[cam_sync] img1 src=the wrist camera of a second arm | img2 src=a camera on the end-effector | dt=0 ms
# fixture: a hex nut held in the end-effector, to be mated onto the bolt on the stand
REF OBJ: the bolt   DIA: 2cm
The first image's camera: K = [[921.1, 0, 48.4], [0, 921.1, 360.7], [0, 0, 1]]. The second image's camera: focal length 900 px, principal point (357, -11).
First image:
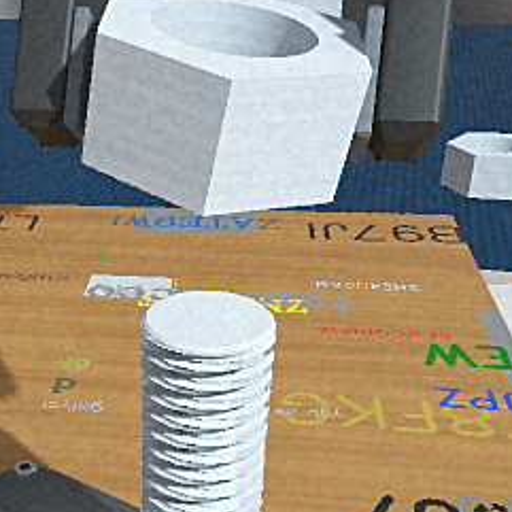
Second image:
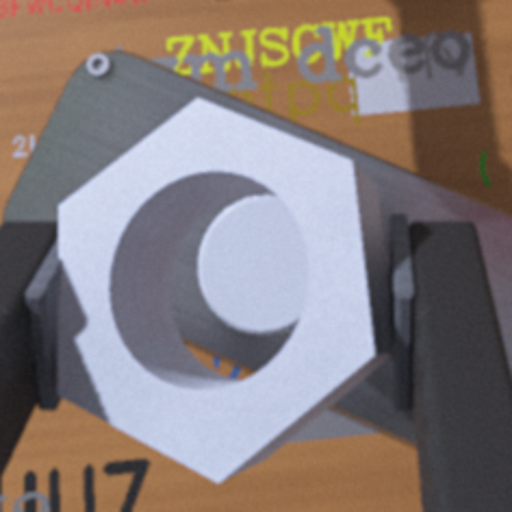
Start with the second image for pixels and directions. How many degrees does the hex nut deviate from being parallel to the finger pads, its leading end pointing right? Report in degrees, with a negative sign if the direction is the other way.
10
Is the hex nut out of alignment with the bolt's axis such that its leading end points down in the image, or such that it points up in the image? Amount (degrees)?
down, 6°
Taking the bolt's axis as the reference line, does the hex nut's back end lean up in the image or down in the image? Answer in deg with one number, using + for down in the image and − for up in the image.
-6
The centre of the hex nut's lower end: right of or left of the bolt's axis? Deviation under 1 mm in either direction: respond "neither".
right
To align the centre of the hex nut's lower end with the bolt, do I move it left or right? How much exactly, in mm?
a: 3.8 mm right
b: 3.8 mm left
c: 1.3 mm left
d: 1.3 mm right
c
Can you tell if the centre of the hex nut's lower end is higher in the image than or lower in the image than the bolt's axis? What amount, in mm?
lower, 1.4 mm
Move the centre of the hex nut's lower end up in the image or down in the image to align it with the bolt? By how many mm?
up, 1.4 mm
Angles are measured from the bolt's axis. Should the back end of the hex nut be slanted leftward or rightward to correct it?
It should be slanted rightward.
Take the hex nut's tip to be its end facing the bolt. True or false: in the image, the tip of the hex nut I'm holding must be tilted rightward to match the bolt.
False
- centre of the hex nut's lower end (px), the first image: (207, 153)
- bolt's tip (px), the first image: (208, 317)
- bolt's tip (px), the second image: (263, 263)
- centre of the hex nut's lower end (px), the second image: (254, 283)
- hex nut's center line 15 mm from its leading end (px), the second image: (213, 277)
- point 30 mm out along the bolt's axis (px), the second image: (236, 273)
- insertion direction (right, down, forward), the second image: [0.00, 0.26, 0.97]
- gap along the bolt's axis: 23.9 mm
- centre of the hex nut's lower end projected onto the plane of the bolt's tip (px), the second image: (272, 274)
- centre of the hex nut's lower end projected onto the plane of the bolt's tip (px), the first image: (200, 312)
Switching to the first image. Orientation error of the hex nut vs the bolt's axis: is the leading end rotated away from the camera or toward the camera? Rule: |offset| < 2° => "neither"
away
